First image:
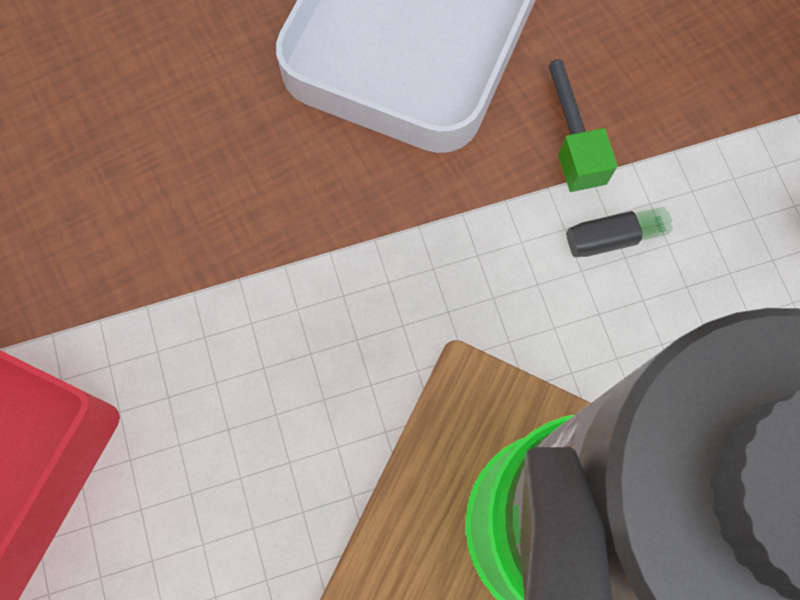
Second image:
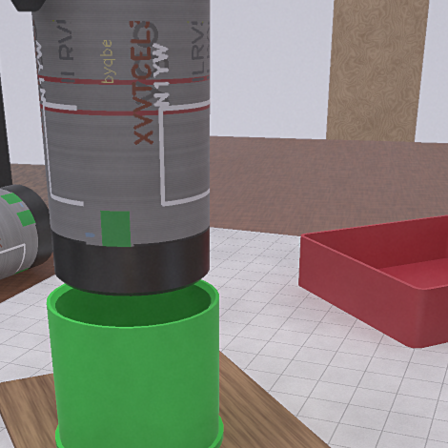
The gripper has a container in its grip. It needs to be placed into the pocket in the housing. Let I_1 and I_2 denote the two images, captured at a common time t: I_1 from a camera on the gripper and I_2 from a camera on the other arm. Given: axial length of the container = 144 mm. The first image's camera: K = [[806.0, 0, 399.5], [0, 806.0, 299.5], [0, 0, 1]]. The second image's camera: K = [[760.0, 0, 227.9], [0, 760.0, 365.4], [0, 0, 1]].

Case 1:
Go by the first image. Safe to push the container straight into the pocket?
Yes. It's lined up and straight, so guide it straight in.
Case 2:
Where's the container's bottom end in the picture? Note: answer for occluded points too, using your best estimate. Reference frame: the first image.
(605, 522)
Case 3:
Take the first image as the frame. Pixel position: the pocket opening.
(598, 523)
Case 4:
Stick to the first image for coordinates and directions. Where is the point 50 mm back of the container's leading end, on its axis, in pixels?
(653, 516)
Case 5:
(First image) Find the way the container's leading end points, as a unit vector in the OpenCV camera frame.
[0.00, 0.29, 0.96]
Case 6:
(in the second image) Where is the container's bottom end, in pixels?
(133, 272)
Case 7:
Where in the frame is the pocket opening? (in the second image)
(133, 296)
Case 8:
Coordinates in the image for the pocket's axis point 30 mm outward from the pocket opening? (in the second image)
(130, 225)
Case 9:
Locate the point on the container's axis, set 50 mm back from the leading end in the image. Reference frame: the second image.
(127, 148)
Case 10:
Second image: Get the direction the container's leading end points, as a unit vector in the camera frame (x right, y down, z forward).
[-0.01, 0.91, 0.42]
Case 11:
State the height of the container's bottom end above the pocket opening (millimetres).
10.5 mm
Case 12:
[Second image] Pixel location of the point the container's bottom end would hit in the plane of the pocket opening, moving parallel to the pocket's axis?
(134, 296)
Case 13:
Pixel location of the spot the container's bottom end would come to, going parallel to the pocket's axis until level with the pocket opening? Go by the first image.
(597, 522)
